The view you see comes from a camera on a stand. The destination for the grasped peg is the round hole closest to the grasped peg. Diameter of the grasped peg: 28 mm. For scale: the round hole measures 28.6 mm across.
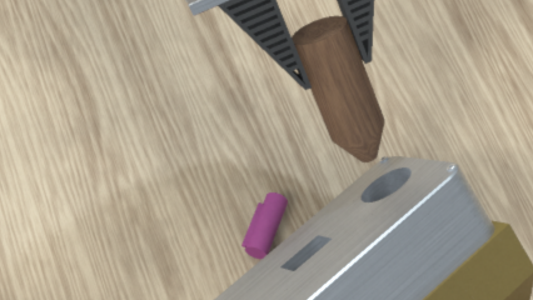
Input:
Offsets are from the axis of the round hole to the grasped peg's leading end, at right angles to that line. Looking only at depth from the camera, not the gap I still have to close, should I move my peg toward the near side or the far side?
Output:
Toward the near side.
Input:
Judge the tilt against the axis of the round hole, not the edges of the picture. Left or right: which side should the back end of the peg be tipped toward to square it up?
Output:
Left
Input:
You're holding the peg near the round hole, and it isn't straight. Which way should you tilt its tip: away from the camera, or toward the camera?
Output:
toward
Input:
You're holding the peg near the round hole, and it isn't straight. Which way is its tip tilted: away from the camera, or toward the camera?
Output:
away
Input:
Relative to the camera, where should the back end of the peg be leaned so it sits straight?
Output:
Away from the camera
